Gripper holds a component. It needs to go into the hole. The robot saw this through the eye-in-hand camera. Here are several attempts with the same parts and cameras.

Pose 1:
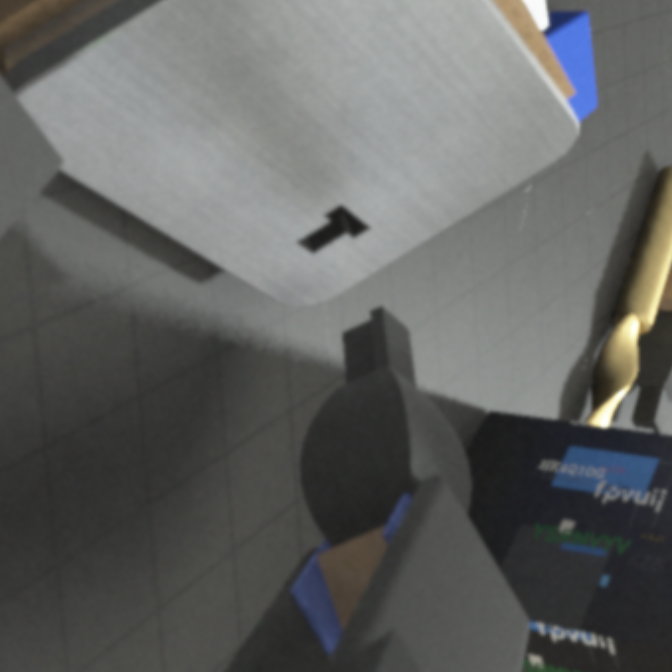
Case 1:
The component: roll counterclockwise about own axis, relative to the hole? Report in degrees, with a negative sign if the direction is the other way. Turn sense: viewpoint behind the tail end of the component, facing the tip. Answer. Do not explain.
0.0
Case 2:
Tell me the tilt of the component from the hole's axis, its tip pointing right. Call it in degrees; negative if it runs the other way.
10.6
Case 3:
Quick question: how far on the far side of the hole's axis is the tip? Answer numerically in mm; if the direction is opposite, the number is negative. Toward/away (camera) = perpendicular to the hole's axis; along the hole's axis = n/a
8.7
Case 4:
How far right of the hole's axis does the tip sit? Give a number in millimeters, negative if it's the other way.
1.2
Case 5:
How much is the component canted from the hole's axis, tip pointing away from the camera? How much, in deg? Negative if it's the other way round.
3.8

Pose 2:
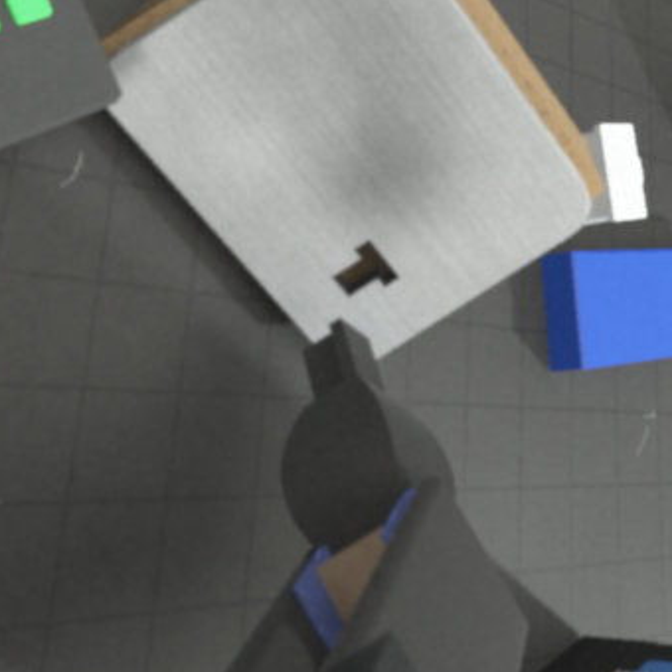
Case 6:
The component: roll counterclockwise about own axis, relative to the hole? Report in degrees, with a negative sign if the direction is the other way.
-1.6
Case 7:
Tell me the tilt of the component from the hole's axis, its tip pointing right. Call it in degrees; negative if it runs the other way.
-16.7
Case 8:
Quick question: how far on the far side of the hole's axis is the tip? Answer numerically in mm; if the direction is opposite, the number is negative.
-3.8
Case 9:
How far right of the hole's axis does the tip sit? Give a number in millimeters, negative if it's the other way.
-4.0
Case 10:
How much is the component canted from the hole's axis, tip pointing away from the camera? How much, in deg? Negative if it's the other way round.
-22.1
